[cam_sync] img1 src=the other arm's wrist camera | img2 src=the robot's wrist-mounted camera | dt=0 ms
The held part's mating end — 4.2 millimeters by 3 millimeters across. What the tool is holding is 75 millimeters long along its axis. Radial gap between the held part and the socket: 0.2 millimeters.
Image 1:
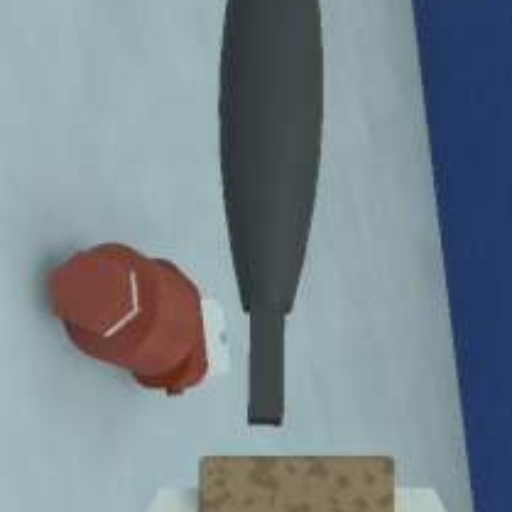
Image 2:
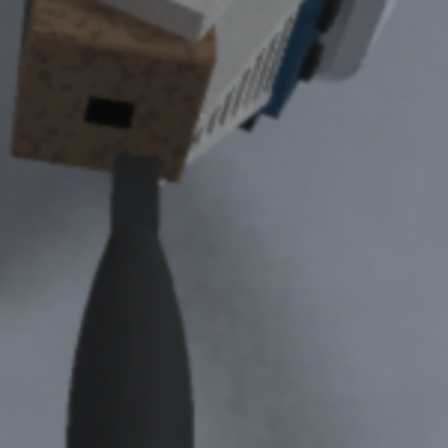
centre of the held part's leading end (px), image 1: (265, 422)
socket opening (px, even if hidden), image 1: (299, 468)
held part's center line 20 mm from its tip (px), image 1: (269, 205)
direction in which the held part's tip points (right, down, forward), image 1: [0.00, 0.95, -0.32]
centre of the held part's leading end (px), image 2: (135, 166)
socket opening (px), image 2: (109, 112)
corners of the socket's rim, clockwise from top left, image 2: (89, 95), (136, 103), (130, 129), (83, 122)
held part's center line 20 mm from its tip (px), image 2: (132, 323)
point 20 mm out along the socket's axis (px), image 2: (104, 265)
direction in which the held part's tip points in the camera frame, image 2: [0.00, -0.76, 0.65]
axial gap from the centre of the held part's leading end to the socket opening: 3.6 mm
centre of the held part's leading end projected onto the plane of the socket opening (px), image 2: (136, 140)
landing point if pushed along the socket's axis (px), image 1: (264, 463)

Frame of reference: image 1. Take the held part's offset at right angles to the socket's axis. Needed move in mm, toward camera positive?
-3.0 mm

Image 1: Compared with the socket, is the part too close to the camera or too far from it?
Too close

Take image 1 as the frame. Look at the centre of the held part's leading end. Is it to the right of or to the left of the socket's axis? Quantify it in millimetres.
3.1 mm left

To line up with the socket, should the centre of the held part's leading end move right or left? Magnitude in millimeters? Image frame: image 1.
3.1 mm right

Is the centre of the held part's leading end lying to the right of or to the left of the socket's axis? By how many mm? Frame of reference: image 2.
2.6 mm right

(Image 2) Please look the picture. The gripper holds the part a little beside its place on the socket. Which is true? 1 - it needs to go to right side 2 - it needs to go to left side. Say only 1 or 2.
2
